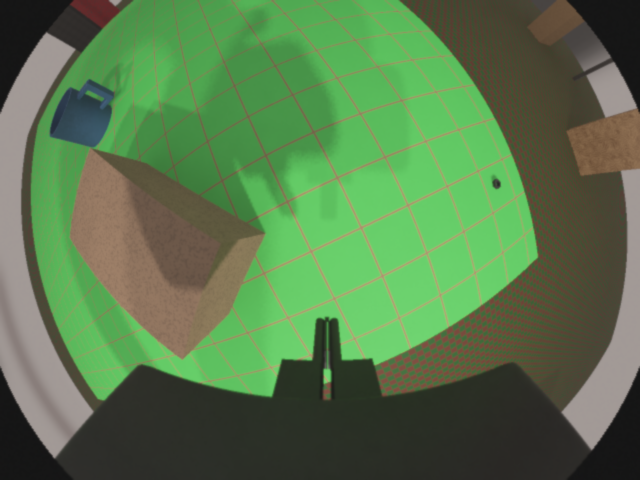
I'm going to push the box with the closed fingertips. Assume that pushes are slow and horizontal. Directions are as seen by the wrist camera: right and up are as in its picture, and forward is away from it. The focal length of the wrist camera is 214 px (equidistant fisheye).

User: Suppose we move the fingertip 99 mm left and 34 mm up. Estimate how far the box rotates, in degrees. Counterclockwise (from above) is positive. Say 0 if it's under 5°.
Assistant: 0

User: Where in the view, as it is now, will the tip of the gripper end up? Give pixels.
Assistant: (170, 261)

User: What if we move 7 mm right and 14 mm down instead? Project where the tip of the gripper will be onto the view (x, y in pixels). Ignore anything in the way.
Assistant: (338, 346)

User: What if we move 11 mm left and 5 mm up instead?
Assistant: (307, 318)

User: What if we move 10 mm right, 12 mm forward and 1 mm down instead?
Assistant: (343, 318)

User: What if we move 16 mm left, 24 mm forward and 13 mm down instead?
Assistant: (301, 328)

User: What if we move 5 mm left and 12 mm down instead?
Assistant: (317, 343)

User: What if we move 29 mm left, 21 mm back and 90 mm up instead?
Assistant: (265, 150)

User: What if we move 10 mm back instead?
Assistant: (327, 333)

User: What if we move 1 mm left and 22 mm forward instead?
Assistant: (324, 312)
